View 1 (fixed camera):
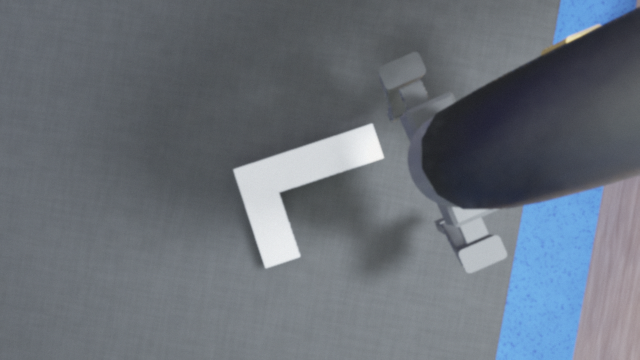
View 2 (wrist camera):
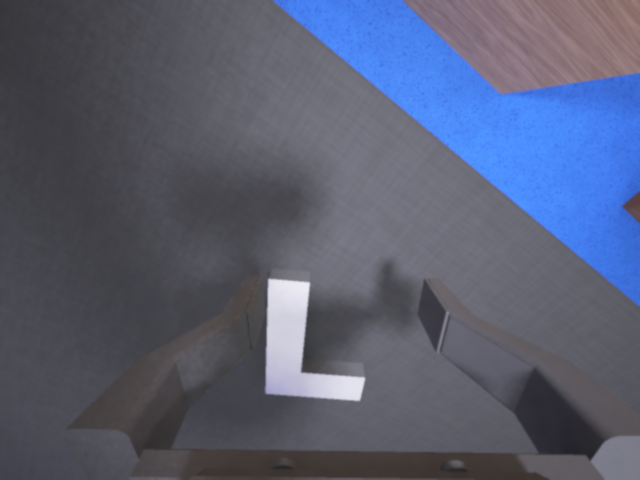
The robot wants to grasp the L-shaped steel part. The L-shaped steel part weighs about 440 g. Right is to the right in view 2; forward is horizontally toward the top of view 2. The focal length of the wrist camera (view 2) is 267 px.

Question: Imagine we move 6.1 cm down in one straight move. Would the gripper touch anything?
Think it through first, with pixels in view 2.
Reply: Path of the gripper's tip: (342, 295) to (336, 242)
Height above the table: 5.6 cm to -0.5 cm
After 5.6 cm, a finger hits the table at (393, 231).
Answer: Yes.
